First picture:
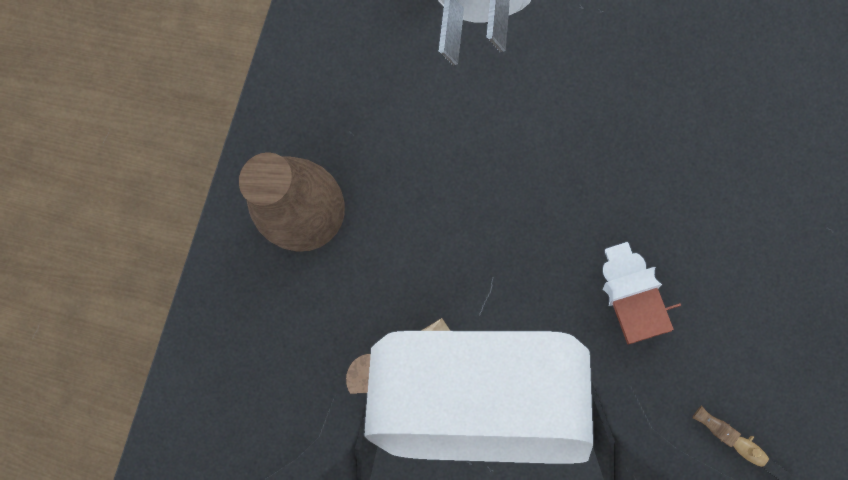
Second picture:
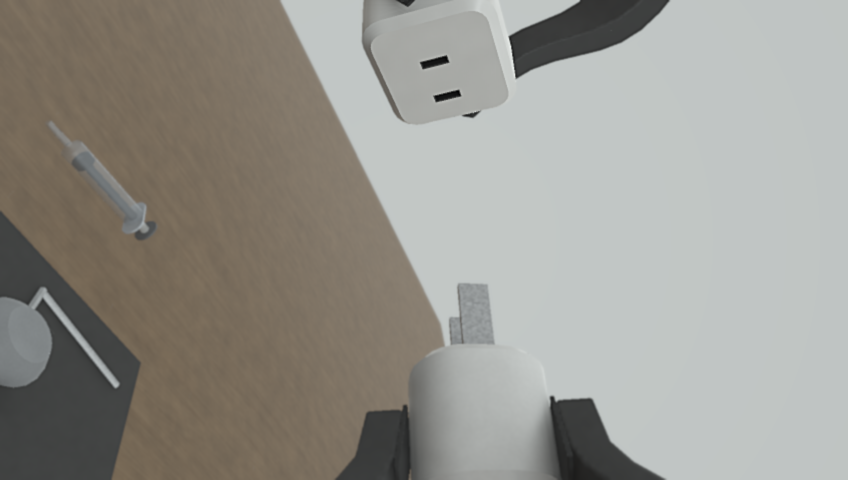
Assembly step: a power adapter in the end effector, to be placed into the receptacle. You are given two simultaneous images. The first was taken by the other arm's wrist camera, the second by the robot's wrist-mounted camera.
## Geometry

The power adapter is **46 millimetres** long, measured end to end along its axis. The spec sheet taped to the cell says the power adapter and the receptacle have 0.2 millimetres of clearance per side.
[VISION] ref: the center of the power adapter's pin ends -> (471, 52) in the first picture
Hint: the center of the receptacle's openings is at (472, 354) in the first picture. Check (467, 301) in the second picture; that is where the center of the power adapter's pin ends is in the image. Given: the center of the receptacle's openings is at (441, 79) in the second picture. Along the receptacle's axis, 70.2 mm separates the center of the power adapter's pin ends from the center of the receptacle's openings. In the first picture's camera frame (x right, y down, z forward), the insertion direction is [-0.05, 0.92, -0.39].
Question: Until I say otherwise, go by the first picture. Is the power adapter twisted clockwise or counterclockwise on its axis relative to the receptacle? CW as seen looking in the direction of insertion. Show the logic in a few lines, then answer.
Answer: Across its leading end, its midline runs from (445, 59) to (499, 44)
Matched to the receptacle, that would run from (441, 52) to (502, 52)
So it's rolled about 24° clockwise
=> Clockwise

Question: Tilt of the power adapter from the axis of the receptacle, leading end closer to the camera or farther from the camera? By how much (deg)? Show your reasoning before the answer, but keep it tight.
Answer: Leading end at (471, 52)
10 mm back along its center line: (475, 16)
If it were straight, that would be at (472, 17)
The difference has a component of 1.2 px closer to the camera
At about 2.85 px/mm, that's 1.2 / 2.85 = 0.4 mm
Its back end leans asin(0.4 / 10) = 2° that way, so its leading end points farther from the camera
=> Farther, 2°

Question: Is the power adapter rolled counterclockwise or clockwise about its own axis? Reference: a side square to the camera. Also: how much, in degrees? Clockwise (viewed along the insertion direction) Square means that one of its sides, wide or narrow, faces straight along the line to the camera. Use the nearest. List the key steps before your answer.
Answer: Across its leading end, its midline runs from (445, 59) to (499, 44)
Square to the camera, that would run from (440, 49) to (502, 55)
So it's rolled about 33° clockwise
=> Clockwise, 33°

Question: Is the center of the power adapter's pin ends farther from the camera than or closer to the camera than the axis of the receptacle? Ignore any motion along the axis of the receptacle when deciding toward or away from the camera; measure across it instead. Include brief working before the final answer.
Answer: The first picture: leading end at (471, 52), receptacle at (472, 354)
The second picture: leading end at (467, 301), receptacle at (441, 79)
Let g be the gap along the axis, d the offset away from the first picture's camera, and s the offset to the right in the first picture
s ≈ -1.9 mm
In the first picture it looks 68.7 mm out along the axis: 0.97 g - 0.24 d = 68.7
In the second picture it looks 2.9 mm across the axis (right is positive): -0.94 d - 0.35 s = 2.9
Solving: g = 70.2 mm, d = -2.4 mm
=> Closer

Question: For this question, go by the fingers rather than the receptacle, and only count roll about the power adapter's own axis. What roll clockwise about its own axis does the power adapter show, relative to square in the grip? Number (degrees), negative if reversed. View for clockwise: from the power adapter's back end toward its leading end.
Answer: 12
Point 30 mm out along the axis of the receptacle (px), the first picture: (475, 215)
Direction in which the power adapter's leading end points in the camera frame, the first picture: [-0.11, 0.93, -0.34]
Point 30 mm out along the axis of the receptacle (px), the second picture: (445, 161)
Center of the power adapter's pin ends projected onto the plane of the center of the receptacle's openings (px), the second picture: (452, 81)
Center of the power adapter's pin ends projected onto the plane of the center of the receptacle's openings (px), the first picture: (462, 351)

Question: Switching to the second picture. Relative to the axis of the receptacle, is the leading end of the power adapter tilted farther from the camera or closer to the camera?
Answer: Farther

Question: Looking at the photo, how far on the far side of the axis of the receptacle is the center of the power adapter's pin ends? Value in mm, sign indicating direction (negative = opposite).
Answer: 1.0
